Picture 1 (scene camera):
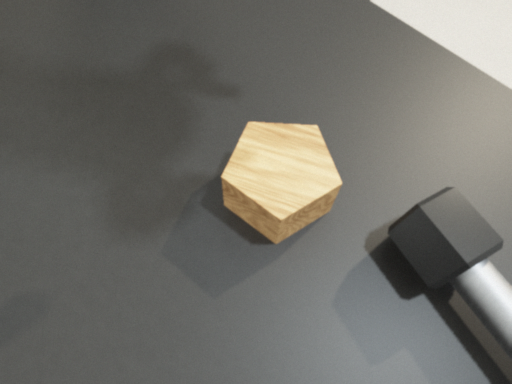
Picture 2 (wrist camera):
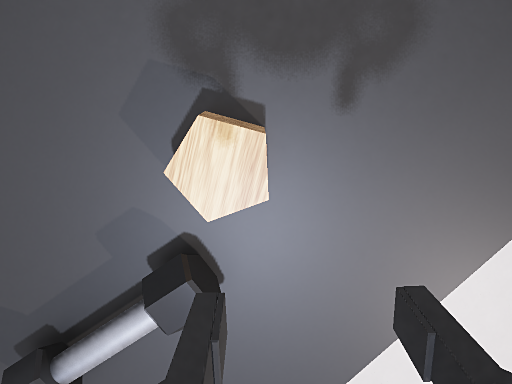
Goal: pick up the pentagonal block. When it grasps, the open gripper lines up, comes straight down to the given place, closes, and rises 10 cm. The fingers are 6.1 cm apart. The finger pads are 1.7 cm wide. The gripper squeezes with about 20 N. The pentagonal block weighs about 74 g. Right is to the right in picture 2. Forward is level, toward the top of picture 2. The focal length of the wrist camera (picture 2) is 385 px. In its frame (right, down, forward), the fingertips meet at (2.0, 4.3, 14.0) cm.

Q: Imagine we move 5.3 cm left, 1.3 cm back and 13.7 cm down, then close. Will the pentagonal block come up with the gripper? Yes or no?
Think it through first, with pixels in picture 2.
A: Open fingertips: (164, 218) and (250, 215)
Their height above the table: 2.2 cm
Way in: clear.
The fingers overlap it by 1.5 cm from their tips.
They only catch its edge, so the first finger pushes it aside.
Answer: No
